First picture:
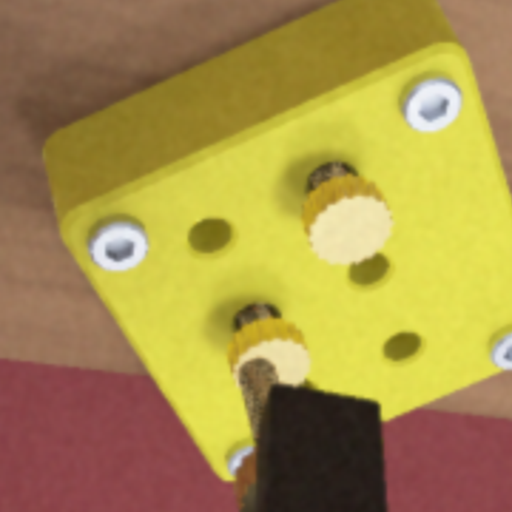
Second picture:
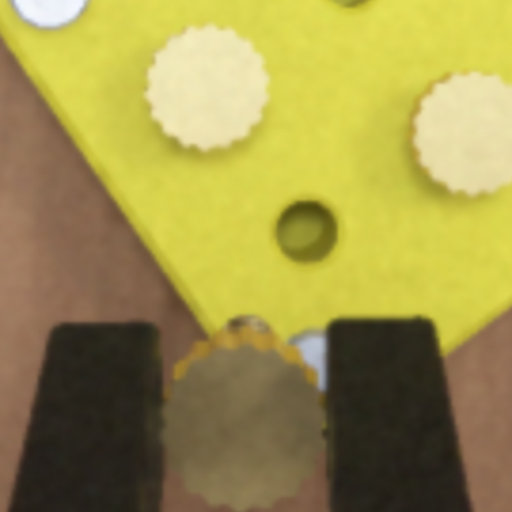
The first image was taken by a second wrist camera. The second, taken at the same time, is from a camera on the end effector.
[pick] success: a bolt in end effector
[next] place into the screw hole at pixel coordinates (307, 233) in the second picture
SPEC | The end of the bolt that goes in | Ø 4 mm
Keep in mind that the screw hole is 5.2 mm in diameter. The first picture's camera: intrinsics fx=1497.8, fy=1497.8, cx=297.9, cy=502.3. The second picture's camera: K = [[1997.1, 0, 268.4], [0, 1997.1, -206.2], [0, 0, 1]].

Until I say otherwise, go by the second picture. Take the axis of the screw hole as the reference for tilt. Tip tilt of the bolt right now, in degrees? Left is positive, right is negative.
-5°
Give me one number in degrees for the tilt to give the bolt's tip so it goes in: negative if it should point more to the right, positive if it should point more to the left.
+5°
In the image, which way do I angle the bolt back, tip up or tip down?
Tip down
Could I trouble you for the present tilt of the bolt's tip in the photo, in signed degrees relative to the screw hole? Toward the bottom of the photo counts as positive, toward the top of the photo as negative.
-4°
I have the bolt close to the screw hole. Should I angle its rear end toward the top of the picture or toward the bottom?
Top
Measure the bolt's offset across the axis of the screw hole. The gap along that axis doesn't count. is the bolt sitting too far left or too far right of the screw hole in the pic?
too far left
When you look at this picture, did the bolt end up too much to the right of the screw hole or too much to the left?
left
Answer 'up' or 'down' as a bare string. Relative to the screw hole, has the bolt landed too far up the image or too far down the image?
down
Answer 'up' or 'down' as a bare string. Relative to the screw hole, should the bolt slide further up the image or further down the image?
up
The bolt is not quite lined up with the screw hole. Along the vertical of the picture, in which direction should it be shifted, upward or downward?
Upward
